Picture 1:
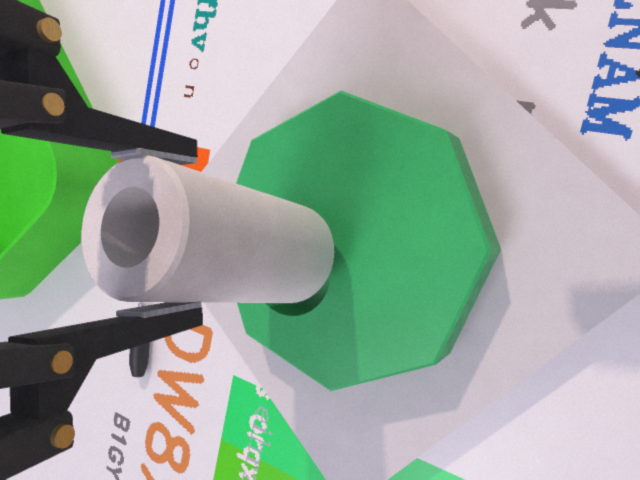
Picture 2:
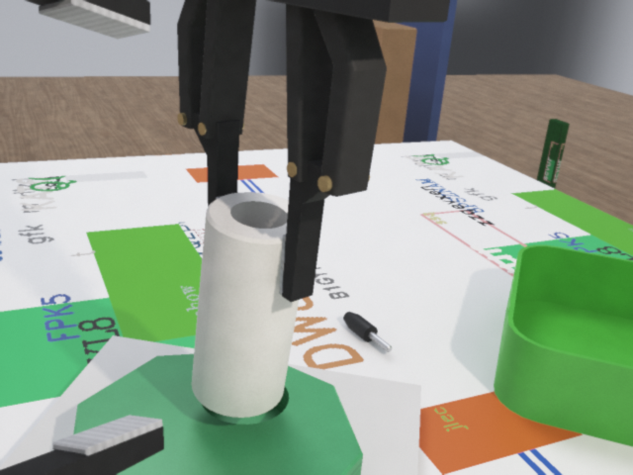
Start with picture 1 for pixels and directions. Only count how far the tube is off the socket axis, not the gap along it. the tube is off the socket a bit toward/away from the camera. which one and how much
toward, 9 mm

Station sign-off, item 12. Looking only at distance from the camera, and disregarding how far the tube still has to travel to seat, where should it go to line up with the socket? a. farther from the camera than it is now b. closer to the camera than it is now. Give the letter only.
a

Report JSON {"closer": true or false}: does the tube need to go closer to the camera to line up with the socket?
{"closer": false}

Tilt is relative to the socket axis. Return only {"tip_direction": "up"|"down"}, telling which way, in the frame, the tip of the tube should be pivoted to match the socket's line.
{"tip_direction": "up"}

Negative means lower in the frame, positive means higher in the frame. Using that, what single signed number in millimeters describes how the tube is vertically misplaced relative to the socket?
+6 mm
